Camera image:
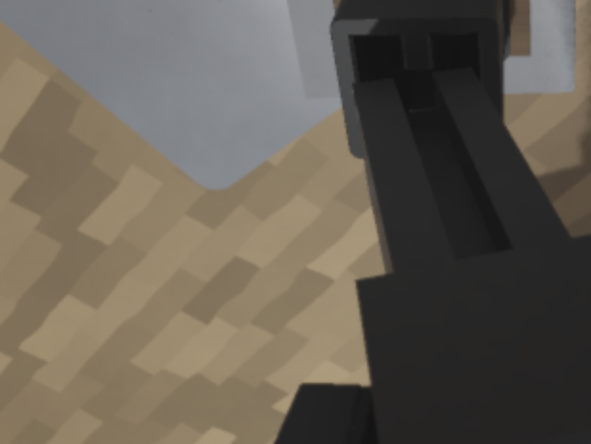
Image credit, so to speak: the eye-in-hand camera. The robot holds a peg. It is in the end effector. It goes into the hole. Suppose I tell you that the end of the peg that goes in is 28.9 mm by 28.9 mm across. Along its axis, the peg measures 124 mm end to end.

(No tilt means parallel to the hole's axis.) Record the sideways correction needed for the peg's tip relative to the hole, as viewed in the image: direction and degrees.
Right, 12°

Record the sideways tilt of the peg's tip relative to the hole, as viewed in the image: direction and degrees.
Left, 12°

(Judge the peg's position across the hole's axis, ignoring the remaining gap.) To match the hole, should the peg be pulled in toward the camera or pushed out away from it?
Pulled in

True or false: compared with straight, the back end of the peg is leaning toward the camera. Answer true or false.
true

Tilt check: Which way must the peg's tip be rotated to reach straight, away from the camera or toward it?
The tip must be rotated 9° toward the camera.

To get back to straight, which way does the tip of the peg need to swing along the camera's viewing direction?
Toward the camera

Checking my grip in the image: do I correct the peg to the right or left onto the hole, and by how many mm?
Left, 1 mm
